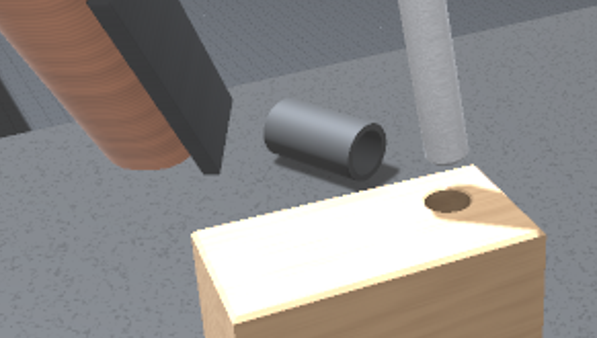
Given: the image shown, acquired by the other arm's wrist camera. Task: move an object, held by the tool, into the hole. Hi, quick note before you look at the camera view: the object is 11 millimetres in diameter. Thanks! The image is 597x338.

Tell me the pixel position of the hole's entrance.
(447, 199)
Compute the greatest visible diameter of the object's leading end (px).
30
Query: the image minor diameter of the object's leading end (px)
14
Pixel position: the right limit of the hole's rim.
(470, 199)
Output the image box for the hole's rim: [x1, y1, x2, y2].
[424, 188, 470, 211]
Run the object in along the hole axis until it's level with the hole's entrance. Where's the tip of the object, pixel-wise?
(448, 192)
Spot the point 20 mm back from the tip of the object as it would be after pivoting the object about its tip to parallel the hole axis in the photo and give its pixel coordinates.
(447, 86)
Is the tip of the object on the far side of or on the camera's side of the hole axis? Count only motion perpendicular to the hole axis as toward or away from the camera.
far side
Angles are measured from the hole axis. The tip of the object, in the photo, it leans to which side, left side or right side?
right
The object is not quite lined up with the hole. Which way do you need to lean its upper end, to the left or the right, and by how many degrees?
To the right, 8°
